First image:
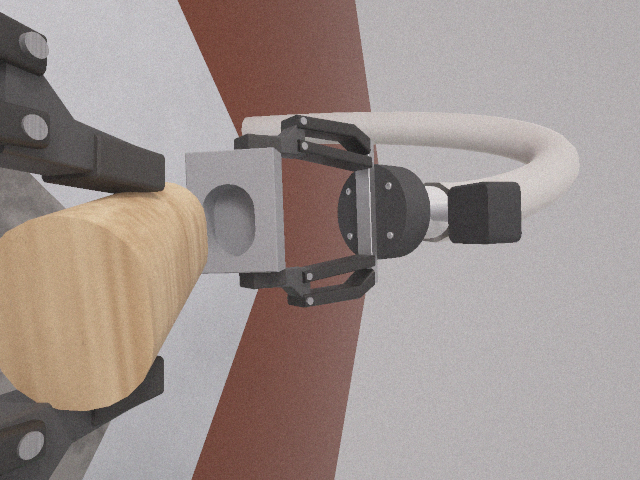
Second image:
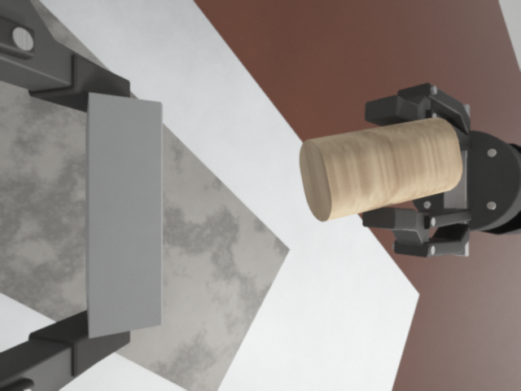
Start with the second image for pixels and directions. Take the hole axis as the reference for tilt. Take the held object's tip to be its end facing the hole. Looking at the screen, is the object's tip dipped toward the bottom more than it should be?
Yes

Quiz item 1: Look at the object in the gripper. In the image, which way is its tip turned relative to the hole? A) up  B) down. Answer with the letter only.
B

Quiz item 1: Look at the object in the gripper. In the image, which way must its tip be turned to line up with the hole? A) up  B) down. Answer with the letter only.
A

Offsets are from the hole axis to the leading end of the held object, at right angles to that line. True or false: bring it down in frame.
True

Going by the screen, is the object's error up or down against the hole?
The error is up on the screen.

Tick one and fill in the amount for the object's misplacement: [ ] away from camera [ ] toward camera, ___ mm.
Toward camera, 2.9 mm

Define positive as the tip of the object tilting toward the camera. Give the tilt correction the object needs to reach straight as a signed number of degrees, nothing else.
13.1

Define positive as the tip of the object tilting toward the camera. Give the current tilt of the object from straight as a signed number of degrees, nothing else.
-13.1
